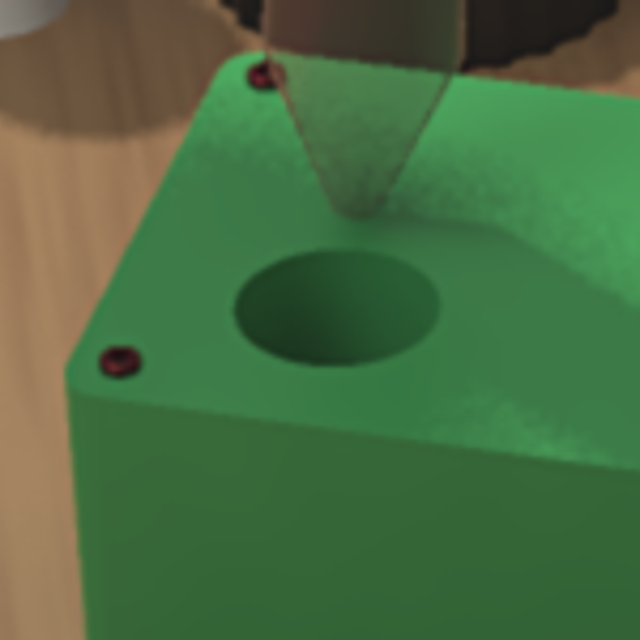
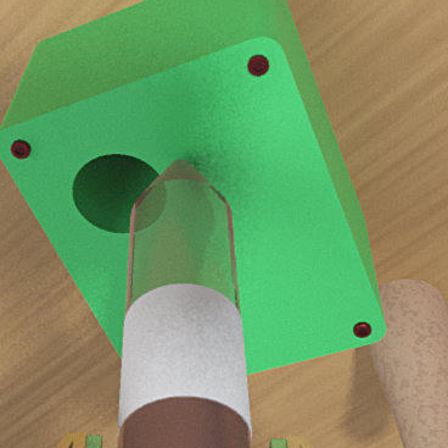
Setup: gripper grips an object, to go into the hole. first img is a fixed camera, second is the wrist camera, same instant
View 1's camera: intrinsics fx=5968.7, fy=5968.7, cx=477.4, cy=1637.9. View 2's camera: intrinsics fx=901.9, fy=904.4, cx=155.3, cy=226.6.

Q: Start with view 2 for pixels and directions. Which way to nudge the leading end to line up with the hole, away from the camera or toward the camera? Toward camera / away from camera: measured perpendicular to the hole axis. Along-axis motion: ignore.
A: away

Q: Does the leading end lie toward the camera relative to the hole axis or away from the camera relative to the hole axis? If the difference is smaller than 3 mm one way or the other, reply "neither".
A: toward

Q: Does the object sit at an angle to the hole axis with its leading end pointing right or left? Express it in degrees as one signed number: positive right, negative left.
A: -3.7

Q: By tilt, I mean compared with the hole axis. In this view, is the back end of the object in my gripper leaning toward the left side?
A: No

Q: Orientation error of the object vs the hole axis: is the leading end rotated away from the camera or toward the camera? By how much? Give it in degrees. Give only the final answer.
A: toward, 2.1°

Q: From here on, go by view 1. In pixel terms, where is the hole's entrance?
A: x=337, y=307

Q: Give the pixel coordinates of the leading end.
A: x=355, y=206

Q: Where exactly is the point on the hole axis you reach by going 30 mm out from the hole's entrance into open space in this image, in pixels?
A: x=326, y=44

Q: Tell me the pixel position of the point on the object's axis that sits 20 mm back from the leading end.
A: x=363, y=31

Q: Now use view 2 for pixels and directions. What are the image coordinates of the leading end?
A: x=180, y=168

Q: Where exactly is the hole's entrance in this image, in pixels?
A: x=119, y=194

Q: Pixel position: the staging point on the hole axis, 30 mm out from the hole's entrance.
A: x=102, y=280

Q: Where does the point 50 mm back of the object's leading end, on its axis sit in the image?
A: x=183, y=336

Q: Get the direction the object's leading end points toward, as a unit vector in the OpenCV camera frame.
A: [0.01, -0.62, 0.79]

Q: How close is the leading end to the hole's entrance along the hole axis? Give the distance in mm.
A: 1.6 mm

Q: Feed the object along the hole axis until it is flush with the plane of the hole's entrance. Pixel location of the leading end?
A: x=181, y=164

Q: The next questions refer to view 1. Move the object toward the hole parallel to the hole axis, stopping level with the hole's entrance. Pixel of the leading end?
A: x=355, y=219
